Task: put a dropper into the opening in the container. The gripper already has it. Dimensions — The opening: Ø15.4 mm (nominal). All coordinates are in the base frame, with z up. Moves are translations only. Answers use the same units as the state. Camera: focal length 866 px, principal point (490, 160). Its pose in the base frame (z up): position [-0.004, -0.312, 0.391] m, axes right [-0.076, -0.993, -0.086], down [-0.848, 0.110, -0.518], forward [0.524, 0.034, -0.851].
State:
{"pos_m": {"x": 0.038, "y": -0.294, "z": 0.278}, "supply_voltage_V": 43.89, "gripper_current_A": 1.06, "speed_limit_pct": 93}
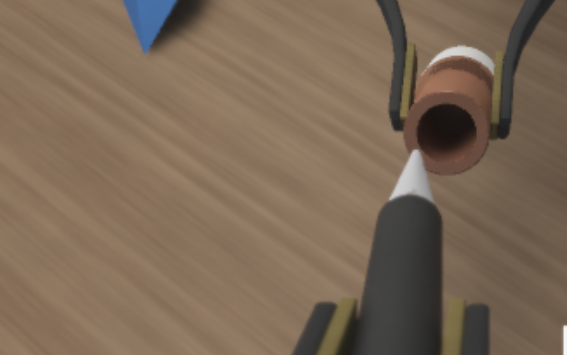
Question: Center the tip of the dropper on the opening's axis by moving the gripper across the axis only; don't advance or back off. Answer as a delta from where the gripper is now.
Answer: {"x": -0.001, "y": -0.005, "z": -0.001}
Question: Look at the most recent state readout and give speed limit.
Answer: 93%
